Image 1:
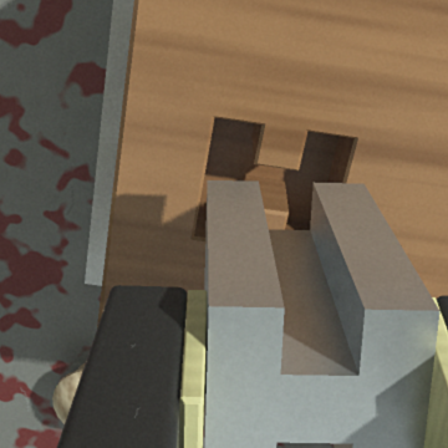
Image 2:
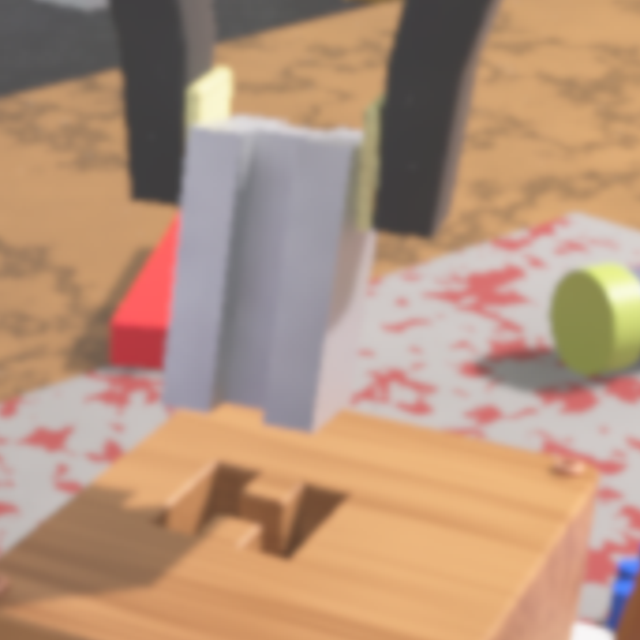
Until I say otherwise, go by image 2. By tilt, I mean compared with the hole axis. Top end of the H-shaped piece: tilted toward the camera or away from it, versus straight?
Away

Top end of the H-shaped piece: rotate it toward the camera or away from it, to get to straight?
Toward

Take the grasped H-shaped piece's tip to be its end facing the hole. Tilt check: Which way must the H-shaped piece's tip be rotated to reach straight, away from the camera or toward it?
The tip must be rotated 11° away from the camera.

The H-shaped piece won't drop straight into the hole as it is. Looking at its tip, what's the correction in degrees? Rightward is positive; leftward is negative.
+4°

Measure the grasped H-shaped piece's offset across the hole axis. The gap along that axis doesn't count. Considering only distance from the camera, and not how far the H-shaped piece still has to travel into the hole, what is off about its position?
It is too close to the camera

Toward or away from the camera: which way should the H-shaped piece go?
Away from the camera

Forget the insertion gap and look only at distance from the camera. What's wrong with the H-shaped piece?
Too close to the camera.
